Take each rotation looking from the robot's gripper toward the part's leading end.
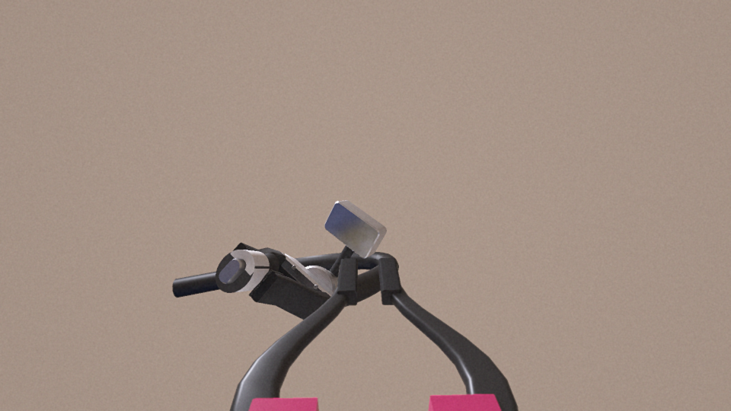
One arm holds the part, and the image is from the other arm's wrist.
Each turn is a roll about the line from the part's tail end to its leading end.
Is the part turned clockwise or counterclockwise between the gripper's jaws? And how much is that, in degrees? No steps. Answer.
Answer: counterclockwise, 5°
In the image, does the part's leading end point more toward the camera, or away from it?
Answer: toward
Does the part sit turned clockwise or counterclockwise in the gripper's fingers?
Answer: counterclockwise
